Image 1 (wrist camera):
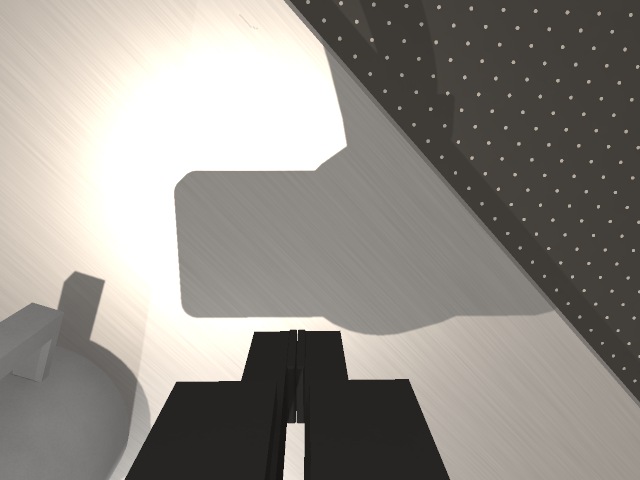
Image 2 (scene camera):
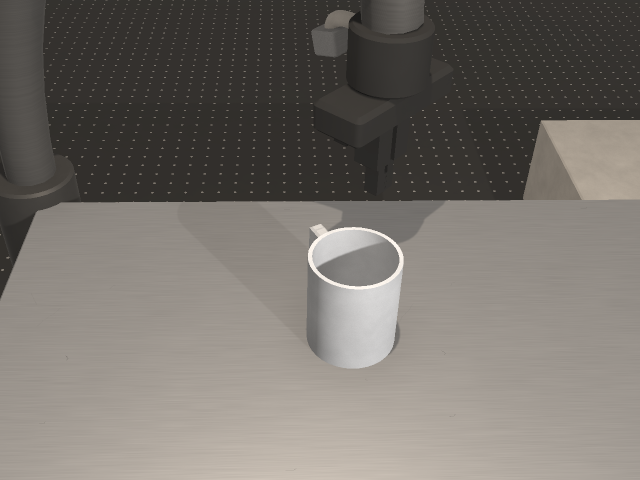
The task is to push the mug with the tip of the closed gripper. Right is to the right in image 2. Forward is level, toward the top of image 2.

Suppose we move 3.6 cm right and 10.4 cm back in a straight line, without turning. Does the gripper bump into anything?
No.
